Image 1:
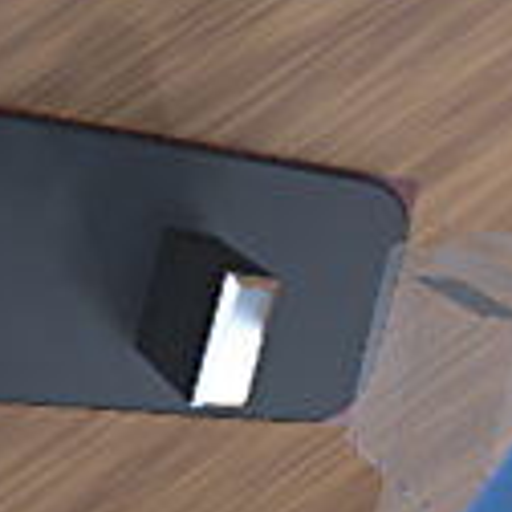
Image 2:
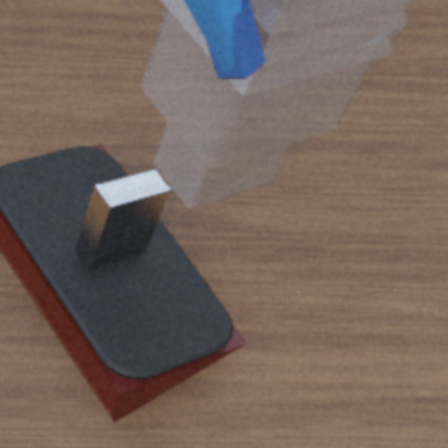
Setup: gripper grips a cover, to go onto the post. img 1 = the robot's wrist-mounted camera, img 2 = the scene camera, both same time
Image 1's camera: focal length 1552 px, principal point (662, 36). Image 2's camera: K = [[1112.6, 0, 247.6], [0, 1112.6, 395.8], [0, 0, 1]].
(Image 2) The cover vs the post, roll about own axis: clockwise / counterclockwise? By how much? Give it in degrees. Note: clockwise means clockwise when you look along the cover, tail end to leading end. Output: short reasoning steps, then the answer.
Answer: Across its leading end, its midline runs from (194, 149) to (233, 195)
Matched to the post, that would run from (196, 149) to (232, 196)
So it's rolled about 2° counterclockwise
So: 2° counterclockwise
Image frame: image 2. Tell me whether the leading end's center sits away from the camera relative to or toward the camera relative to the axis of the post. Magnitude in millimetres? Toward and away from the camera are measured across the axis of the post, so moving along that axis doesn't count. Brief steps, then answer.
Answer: Image 2: leading end at (213, 172), post at (134, 183)
Image 1: leading end at (419, 346), post at (240, 345)
Let g be the gap along the axis, d the offset away from image 2's camera, and s the offset to the right in image 2
s ≈ 16.2 mm
In image 2 it looks 8.8 mm out along the axis: 0.72 g + 0.69 d - 0.03 s = 8.8
In image 1 it looks 17.3 mm out along the axis: 0.48 g - 0.83 d + 0.29 s = 17.3
Solving: g = 17.7 mm, d = -5.0 mm
So: 5.0 mm toward
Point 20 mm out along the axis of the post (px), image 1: (302, 396)
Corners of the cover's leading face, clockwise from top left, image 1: (389, 242), (491, 253), (447, 444), (343, 442)
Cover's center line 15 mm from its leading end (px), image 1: (477, 384)
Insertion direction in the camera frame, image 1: [-0.59, -0.15, 0.79]
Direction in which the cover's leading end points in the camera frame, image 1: [-0.59, -0.15, 0.79]
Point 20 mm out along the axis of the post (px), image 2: (155, 123)
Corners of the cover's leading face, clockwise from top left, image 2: (150, 163), (236, 136), (274, 181), (189, 211)
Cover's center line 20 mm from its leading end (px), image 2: (241, 107)
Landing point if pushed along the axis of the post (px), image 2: (192, 223)
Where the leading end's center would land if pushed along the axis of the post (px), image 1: (359, 306)
